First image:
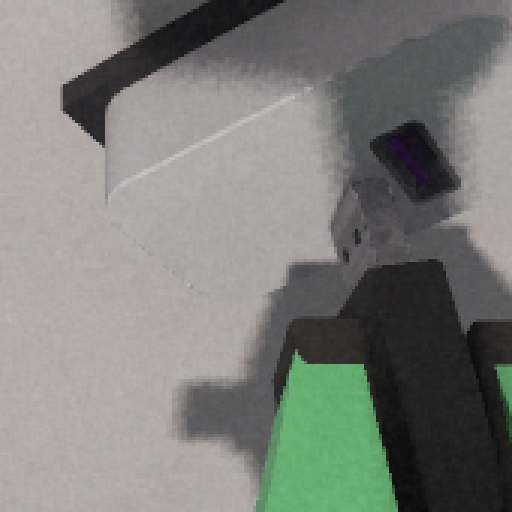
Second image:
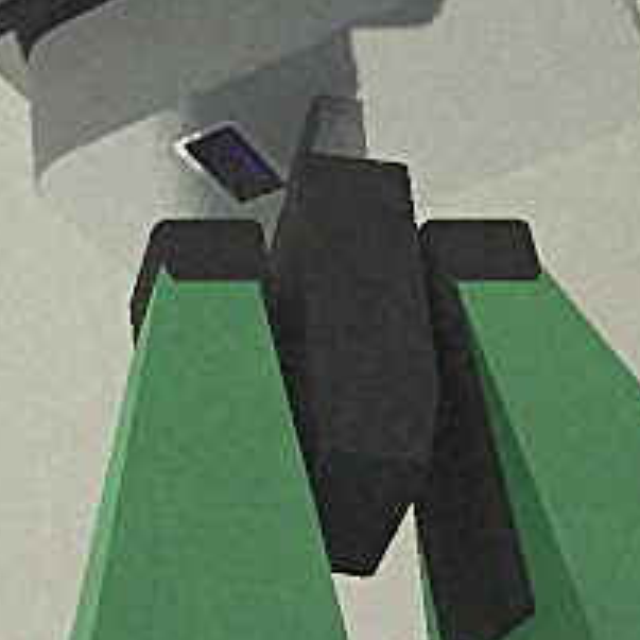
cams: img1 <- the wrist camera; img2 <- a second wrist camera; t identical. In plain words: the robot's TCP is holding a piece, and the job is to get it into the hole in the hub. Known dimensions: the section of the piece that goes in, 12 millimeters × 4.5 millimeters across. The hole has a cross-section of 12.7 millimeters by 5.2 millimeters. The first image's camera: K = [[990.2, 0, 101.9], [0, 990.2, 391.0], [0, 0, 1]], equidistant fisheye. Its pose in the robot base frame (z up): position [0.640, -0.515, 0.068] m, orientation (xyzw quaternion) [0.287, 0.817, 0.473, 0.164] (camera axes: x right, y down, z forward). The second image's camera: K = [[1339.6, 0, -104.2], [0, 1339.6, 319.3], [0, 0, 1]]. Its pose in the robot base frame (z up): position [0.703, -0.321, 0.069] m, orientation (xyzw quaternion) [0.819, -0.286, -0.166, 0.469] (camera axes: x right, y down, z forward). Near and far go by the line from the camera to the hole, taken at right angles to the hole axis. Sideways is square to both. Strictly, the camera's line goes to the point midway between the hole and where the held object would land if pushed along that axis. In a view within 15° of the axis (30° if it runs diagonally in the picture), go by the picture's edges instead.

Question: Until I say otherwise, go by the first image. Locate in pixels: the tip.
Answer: [356, 202]
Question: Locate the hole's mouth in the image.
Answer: [417, 164]
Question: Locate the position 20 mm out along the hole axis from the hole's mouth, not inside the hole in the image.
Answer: [451, 300]
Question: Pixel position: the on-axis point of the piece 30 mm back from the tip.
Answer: [421, 439]
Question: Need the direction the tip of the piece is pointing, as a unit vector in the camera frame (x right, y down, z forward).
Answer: [-0.17, -0.94, 0.29]
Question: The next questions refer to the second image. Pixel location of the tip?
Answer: [321, 146]
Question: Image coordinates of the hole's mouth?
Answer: [235, 166]
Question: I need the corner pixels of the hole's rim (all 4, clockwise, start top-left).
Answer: [181, 144], [230, 123], [287, 186], [240, 204]
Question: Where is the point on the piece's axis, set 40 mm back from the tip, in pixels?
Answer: [345, 483]
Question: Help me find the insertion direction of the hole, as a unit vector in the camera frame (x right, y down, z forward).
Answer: [0.00, -0.86, 0.51]
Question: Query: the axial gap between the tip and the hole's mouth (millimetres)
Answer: 1.7 mm
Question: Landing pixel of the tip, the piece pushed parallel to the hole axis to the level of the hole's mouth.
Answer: [318, 131]
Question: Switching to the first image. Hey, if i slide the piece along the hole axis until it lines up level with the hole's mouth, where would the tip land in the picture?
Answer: [354, 191]
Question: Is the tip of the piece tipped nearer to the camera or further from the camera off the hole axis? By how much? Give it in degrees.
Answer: Nearer, 16°
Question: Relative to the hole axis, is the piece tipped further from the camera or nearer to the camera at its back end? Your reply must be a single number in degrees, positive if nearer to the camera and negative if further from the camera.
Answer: -16
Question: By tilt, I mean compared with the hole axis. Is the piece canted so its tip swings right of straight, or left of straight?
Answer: Left
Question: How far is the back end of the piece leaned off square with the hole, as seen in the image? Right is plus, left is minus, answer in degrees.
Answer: 4°
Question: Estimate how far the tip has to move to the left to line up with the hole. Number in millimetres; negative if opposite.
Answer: -8.3
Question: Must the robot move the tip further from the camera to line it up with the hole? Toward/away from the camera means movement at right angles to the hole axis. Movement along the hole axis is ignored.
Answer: No
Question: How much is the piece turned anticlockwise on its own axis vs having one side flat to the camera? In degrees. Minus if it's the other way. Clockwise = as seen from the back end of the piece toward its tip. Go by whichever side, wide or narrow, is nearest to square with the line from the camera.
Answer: -22
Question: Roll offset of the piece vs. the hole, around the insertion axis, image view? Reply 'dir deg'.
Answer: cw 39
